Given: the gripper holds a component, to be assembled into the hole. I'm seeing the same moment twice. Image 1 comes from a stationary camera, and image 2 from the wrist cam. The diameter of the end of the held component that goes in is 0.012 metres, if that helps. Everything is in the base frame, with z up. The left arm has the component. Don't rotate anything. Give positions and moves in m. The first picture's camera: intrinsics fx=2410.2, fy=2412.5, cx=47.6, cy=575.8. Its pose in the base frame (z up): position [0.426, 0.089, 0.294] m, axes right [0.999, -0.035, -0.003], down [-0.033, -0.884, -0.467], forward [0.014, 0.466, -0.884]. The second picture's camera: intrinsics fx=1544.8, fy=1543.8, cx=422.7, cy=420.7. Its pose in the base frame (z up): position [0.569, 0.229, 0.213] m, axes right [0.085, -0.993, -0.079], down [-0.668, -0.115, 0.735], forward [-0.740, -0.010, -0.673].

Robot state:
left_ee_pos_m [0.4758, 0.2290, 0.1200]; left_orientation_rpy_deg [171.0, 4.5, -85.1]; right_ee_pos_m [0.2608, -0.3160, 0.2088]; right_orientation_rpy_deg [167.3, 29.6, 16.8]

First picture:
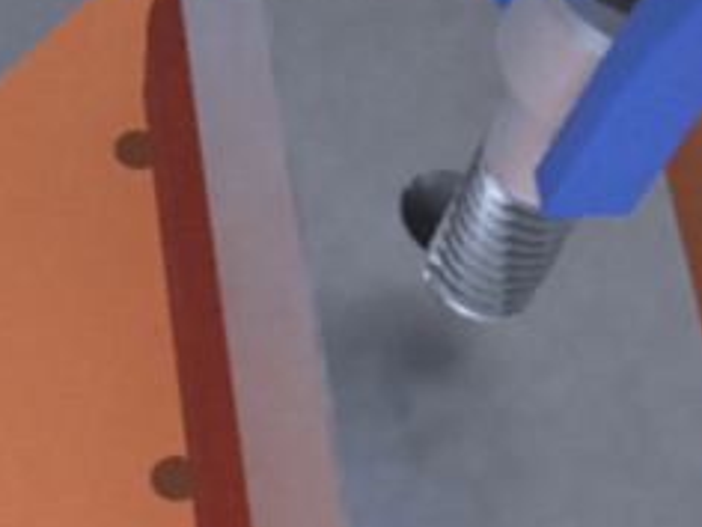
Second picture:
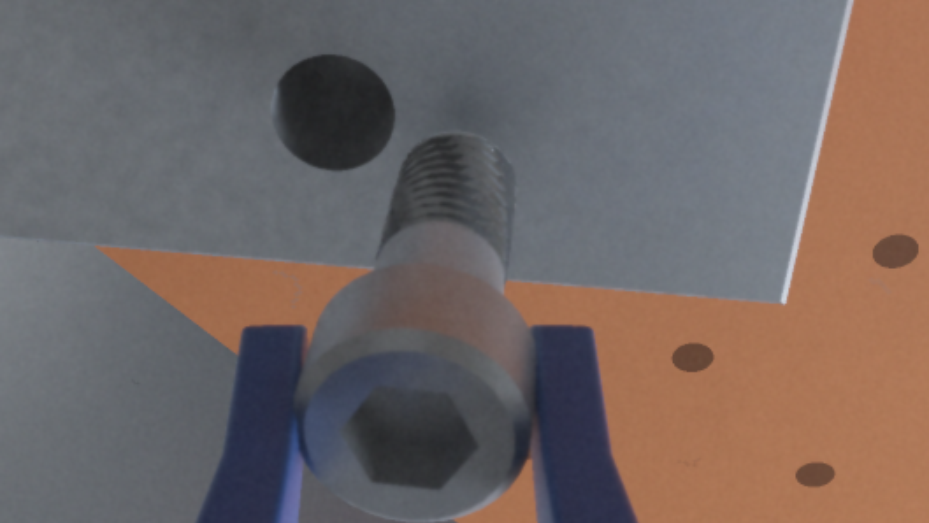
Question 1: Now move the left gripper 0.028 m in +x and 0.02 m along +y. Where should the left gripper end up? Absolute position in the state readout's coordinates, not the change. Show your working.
Now at [0.4758, 0.2290, 0.1200]
Move by [0.0280, 0.0200, 0.0000]
x: 0.4758 + 0.0280 = 0.5038
y: 0.2290 + 0.0200 = 0.2490
z: 0.1200 + 0.0000 = 0.1200
Answer: [0.5038, 0.2490, 0.1200]
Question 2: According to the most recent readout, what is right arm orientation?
[167.3, 29.6, 16.8]
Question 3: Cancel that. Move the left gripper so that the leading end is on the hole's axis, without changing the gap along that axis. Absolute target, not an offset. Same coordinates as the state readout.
[0.4780, 0.2423, 0.1194]
